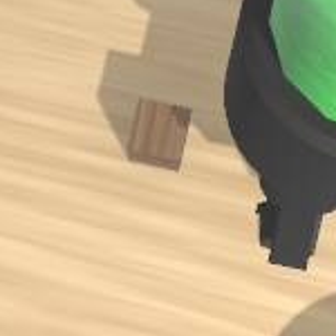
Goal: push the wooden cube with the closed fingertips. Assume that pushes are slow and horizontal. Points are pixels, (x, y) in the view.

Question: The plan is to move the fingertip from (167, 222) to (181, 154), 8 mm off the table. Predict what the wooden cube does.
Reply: It slides, and turns counterclockwise by about 50° (seen from above).
